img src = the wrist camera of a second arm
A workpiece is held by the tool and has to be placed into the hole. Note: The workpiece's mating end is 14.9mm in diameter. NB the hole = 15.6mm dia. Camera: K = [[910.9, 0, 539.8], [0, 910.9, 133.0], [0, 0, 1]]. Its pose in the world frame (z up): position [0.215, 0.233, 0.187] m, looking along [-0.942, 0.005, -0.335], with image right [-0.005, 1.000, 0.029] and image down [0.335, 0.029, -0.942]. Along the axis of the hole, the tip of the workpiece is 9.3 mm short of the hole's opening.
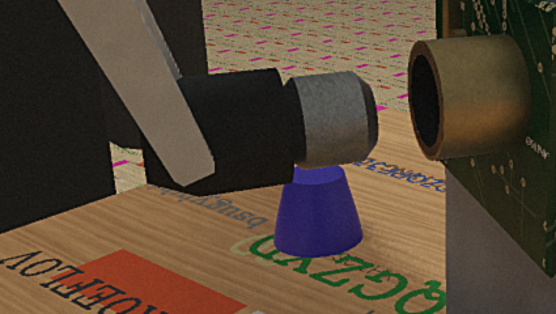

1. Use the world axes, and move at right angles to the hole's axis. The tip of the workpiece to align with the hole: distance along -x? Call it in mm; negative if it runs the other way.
0.0
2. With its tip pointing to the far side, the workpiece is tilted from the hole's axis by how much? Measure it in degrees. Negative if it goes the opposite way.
-0.4
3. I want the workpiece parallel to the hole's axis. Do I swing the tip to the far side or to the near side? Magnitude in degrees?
0.4 degrees to the far side
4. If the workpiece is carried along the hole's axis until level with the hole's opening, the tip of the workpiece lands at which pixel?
(425, 108)
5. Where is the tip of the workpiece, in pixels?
(370, 114)
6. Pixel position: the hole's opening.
(424, 100)
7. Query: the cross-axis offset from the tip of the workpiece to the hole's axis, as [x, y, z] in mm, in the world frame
[0.0, 0.0, 1.4]
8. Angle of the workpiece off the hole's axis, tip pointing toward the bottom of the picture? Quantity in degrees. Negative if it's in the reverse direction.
-1.1
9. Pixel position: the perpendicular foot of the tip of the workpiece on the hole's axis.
(369, 106)
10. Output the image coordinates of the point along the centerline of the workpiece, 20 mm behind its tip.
(242, 130)
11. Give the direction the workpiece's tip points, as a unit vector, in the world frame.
[-0.42, 0.91, 0.02]
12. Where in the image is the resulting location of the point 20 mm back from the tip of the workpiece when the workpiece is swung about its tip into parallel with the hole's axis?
(242, 128)
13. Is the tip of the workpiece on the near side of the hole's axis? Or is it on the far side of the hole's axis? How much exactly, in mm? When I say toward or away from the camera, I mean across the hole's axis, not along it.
0.4 mm to the far side
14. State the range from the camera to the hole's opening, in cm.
15.3 cm
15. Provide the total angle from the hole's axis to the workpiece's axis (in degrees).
1.2
